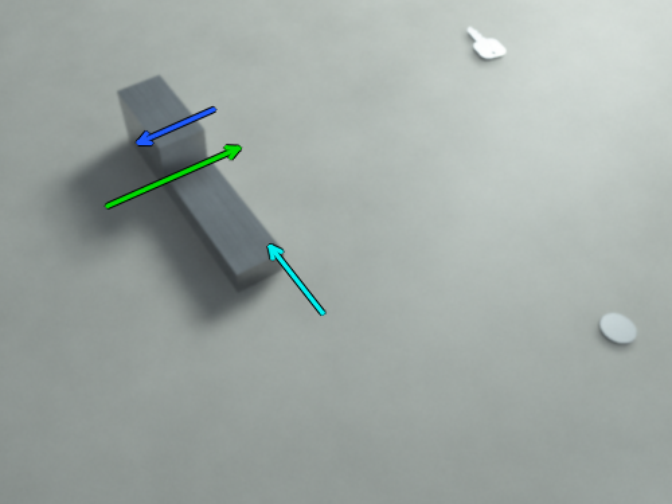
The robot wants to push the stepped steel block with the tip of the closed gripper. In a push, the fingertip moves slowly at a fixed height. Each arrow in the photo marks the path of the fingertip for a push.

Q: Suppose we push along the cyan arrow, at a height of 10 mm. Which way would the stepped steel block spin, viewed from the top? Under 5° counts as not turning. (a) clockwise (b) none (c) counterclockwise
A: b
